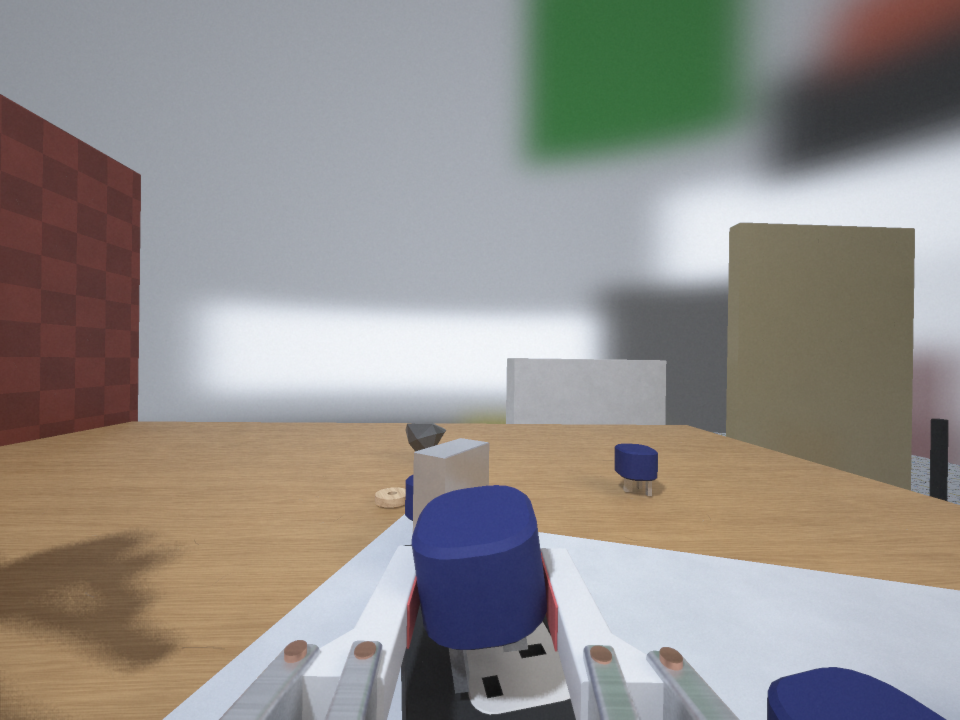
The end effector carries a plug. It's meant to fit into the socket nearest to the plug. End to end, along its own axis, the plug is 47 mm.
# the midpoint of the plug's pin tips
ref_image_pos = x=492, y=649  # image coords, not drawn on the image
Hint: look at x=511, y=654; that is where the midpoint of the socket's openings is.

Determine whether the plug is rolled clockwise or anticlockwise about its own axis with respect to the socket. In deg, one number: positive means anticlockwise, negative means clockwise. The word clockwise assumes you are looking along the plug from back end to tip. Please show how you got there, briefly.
Across its tip, its midline runs from x=458, y=654 to x=527, y=645
Matched to the socket, that would run from x=458, y=660 to x=525, y=639
So it's rolled about 13° clockwise
Final answer: -13

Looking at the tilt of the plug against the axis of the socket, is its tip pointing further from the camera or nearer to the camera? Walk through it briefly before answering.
If it were straight, the plug would be seen about 52° from end-on
It's seen about 49° from end-on
Its back end leans 52 - 49 = 3° nearer to the camera, so its tip points further from the camera
Final answer: further

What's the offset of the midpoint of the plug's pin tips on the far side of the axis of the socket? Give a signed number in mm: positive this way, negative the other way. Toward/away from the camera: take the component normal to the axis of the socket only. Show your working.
Tip at x=492, y=649, socket at x=511, y=654
Gap along the axis ≈ 5.4 mm
Pushed straight in, it lands at x=492, y=666
Its miss has a component of 13.7 px nearer to the camera
Scale that way ≈ 2.38 px/mm
Offset = 13.7 / 2.38 = 5.8 mm
Final answer: -5.8

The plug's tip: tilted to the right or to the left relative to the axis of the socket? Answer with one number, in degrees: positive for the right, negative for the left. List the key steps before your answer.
Tip at x=492, y=649
30 mm back along its center line: x=480, y=562
If it were straight, that would be at x=494, y=559
The difference has a component of 13.2 px to the left
At about 3.05 px/mm, that's 13.2 / 3.05 = 4.3 mm
Its back end leans asin(4.3 / 30) = 8° that way, so its tip points to the right
Final answer: +8

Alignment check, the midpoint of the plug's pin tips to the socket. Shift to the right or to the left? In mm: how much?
6.1 mm right

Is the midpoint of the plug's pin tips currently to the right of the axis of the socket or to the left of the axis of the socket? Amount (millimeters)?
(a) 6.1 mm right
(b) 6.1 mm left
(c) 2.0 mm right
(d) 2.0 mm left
b

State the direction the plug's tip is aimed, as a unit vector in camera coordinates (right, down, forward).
[0.13, 0.99, 0.05]

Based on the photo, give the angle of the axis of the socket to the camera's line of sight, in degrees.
52
